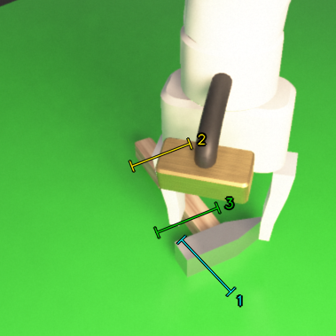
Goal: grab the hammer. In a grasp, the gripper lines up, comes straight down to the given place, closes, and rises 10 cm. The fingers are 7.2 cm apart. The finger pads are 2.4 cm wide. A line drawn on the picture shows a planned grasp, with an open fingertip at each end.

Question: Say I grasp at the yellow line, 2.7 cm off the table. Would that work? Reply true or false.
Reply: false
